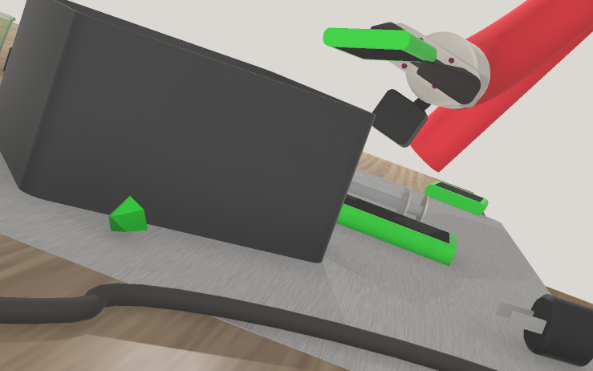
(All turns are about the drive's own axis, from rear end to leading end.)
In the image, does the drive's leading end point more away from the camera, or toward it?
toward

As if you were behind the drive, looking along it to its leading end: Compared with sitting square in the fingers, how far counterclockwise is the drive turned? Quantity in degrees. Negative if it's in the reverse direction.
-29.1

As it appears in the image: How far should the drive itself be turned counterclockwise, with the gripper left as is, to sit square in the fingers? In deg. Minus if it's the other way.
-29.1

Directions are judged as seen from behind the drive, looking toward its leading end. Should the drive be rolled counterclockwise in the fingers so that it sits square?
yes
